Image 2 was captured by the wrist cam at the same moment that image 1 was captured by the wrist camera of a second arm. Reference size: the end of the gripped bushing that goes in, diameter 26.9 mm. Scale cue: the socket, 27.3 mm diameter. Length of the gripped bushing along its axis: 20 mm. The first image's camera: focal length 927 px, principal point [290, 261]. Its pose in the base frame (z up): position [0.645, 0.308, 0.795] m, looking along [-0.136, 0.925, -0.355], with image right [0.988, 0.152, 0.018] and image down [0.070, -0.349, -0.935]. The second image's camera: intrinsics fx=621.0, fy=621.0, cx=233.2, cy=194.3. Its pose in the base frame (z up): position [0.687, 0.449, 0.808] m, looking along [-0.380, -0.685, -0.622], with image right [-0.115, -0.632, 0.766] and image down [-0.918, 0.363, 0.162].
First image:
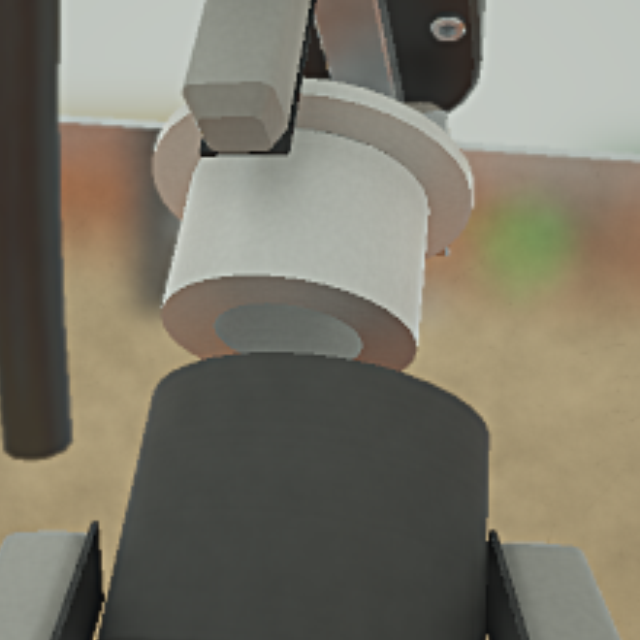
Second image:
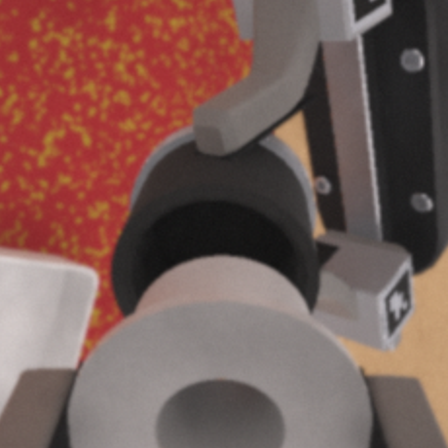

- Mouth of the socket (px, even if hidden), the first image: [318, 428]
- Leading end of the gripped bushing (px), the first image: [287, 337]
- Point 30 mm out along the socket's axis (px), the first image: [347, 186]
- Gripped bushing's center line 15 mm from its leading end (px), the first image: [306, 217]
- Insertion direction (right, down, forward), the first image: [-0.13, 0.85, -0.52]
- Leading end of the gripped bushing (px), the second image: [222, 336]
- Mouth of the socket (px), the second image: [215, 281]
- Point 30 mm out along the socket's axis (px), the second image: [199, 414]
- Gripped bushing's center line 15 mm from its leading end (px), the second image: [220, 405]
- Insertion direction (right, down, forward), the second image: [0.03, -0.39, 0.92]
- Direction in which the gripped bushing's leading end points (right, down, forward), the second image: [0.00, -0.37, 0.93]
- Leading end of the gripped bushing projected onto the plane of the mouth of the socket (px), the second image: [225, 303]
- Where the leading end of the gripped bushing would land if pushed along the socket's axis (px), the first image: [275, 419]

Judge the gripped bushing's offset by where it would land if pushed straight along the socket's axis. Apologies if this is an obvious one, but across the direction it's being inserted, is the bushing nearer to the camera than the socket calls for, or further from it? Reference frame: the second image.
further
